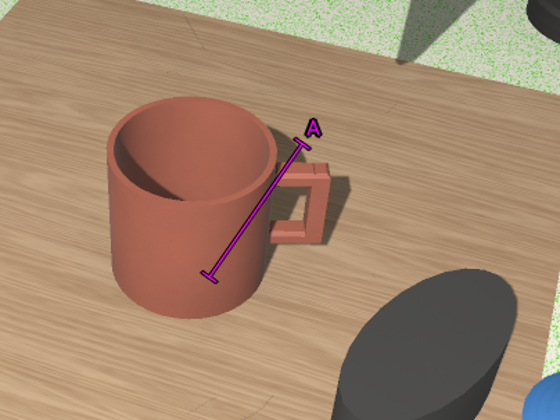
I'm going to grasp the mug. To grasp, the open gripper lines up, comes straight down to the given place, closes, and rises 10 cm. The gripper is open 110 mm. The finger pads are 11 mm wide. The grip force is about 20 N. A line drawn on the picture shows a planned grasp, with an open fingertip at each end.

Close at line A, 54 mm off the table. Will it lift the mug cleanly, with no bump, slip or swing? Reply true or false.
true
